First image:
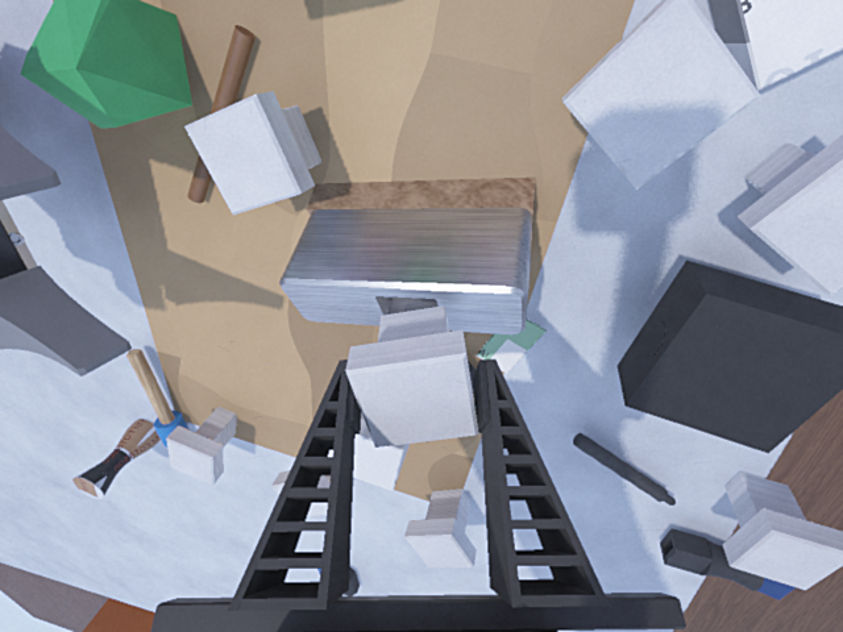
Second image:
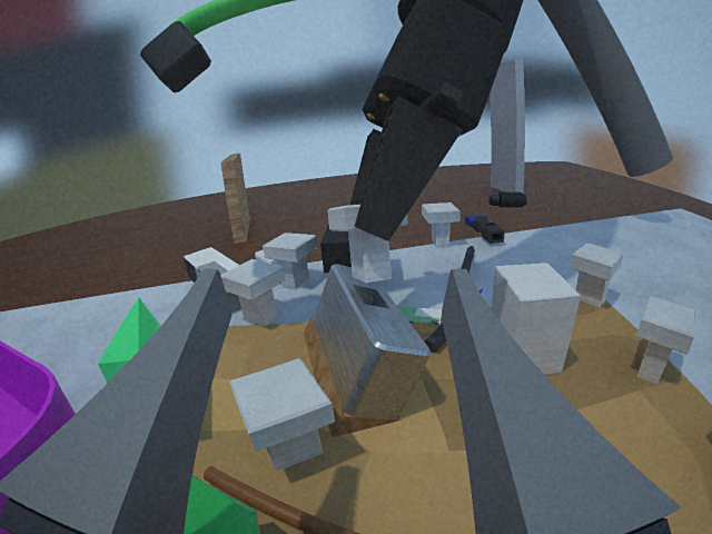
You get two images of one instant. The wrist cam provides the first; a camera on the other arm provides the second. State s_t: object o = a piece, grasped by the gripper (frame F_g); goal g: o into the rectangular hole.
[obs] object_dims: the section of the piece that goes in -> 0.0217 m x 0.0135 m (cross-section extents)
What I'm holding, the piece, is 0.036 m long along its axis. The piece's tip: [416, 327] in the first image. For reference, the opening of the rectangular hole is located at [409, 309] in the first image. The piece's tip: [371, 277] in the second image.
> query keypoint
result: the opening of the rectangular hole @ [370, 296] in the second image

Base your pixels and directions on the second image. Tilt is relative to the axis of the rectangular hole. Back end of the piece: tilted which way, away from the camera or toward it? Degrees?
Away from the camera, 6°
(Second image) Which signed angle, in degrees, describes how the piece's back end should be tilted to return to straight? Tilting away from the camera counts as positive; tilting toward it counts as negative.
-6°
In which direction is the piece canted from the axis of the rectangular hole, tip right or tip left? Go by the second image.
right
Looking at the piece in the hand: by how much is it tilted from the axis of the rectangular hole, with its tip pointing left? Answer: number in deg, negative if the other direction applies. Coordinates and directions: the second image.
-26
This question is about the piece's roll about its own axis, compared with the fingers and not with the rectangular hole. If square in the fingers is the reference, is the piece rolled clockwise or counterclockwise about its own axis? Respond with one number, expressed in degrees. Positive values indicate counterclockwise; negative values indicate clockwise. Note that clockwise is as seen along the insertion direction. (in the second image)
10
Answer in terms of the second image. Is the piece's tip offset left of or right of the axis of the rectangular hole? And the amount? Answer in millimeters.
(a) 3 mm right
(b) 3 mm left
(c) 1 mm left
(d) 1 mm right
b
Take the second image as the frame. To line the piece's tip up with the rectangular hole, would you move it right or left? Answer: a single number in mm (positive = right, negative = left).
3
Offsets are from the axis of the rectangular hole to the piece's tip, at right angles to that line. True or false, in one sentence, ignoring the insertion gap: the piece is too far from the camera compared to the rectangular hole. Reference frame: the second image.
True, it is too far from the camera.
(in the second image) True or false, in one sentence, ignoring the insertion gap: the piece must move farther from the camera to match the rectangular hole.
False, it must not move farther from the camera.
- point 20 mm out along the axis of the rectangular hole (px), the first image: [396, 359]
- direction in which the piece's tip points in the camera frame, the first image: [-0.01, -0.57, 0.82]
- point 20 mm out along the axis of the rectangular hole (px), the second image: [385, 259]
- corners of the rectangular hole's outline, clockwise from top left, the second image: [352, 284], [376, 289], [390, 309], [364, 303]
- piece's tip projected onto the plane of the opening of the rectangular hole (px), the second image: [365, 291]
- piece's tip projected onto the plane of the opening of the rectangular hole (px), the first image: [421, 307]
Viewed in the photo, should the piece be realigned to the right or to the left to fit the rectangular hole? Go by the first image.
Left
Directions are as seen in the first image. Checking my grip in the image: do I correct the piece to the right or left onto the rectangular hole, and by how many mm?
Left, 4 mm
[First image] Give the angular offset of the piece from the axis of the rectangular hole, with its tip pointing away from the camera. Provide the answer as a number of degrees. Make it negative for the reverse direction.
25
